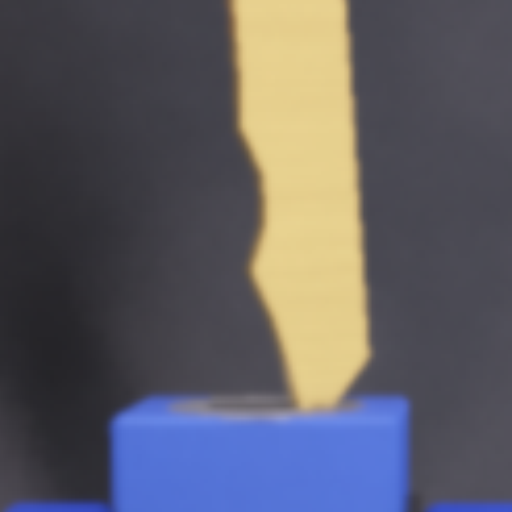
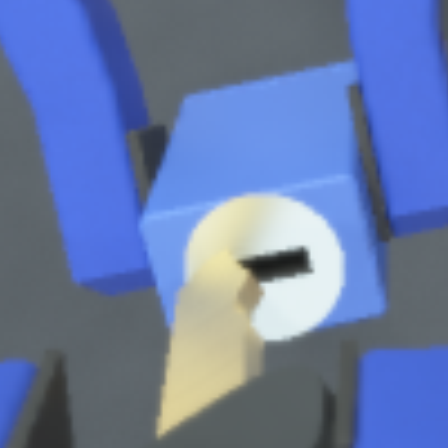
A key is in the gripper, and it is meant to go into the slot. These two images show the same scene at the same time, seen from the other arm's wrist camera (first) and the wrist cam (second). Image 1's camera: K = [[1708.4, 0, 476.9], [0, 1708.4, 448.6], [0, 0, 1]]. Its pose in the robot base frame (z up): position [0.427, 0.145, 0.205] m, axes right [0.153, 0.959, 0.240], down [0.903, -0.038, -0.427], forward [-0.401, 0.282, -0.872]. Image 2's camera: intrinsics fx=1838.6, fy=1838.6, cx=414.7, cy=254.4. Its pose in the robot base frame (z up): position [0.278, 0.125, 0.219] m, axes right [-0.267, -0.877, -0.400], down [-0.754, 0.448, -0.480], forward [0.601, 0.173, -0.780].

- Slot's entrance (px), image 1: (266, 406)
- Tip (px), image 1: (312, 405)
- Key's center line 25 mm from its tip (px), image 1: (286, 28)
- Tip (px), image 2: (223, 264)
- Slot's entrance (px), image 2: (264, 268)
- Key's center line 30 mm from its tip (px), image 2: (210, 422)
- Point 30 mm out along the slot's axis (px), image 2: (235, 431)
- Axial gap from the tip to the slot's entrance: 0.0002 m
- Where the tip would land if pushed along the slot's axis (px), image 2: (223, 263)
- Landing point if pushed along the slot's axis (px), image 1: (312, 408)
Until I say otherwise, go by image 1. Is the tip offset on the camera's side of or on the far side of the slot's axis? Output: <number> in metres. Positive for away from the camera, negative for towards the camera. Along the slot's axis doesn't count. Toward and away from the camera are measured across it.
-0.0016
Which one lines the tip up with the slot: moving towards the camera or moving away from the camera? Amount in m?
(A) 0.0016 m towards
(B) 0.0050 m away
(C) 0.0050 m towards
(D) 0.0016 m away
D
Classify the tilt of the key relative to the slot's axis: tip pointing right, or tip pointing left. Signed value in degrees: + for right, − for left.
3
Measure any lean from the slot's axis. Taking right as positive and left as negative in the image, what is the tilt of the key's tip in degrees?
3°
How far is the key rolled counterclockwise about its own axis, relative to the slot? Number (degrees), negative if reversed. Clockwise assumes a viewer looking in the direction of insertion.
21
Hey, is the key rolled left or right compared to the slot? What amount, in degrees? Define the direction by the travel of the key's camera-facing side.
Right, 21°
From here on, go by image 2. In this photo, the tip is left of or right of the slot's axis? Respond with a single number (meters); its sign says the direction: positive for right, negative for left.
-0.0035
